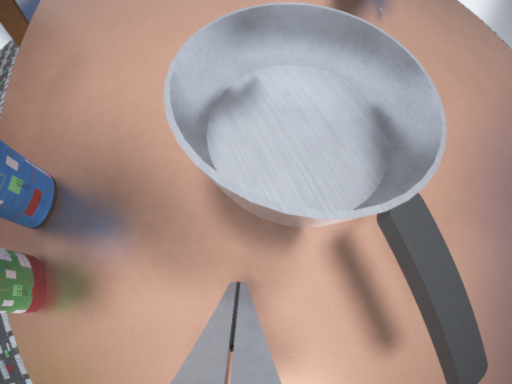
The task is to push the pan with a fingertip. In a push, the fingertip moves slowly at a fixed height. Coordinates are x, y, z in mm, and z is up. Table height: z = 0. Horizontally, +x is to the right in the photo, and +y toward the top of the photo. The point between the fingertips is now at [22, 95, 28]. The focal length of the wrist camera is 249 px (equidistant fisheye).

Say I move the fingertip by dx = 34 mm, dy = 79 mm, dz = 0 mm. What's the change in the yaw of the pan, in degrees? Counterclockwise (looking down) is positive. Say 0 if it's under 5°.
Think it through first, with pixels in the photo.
The push goes from [238, 285] to [298, 146].
In the photo, it goes mostly up.
The center of mass is at [310, 118]. Projected to the push's height, it's at [311, 113].
The push's line passes through the center of mass.
Pushing up, through the center of mass, slides it with almost no turn.
Answer: 0

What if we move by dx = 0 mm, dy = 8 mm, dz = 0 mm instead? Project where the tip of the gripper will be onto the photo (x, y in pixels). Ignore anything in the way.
[238, 270]

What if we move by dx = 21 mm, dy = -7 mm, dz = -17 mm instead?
[278, 297]
